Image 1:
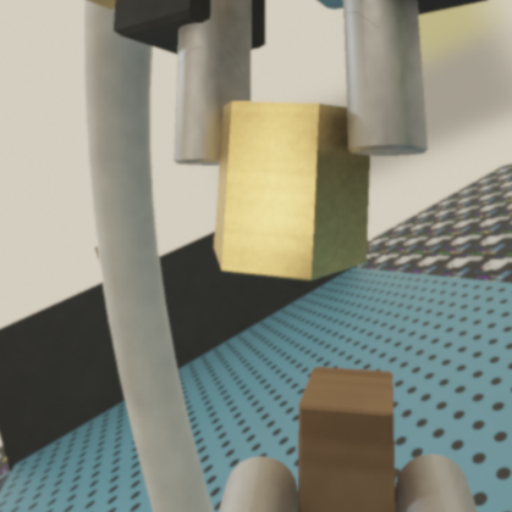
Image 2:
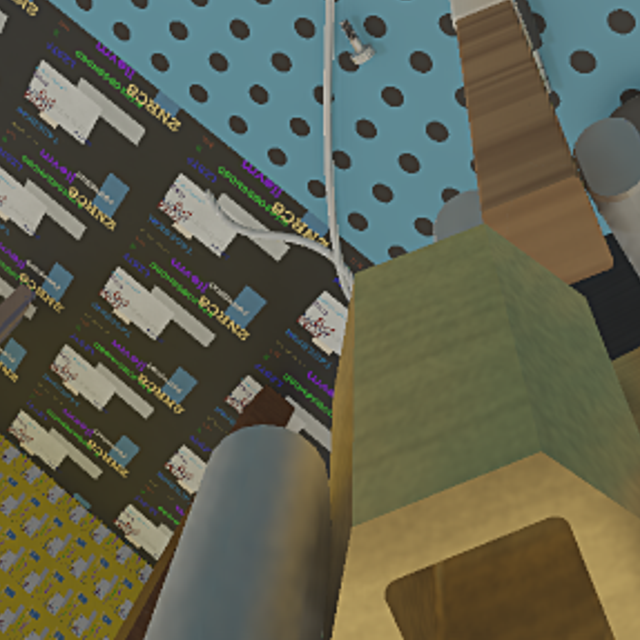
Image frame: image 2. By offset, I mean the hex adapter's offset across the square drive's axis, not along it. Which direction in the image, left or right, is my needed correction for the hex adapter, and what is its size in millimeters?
Right, 11 mm

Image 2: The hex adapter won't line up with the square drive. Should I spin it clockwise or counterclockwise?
Spin it 2° counterclockwise.

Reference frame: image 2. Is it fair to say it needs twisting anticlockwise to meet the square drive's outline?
Yes

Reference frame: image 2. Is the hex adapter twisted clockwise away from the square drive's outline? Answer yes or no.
Yes

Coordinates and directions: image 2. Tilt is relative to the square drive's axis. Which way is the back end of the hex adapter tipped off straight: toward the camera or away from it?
The back end is tipped away from the camera.

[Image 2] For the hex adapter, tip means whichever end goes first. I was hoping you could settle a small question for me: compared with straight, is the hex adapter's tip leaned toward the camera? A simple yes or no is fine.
Yes

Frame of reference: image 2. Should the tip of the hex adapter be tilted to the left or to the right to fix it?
The tip should be tilted to the right.

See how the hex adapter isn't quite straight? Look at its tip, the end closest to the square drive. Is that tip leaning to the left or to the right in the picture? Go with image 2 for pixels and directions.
Left

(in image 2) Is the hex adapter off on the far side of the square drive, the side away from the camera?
No
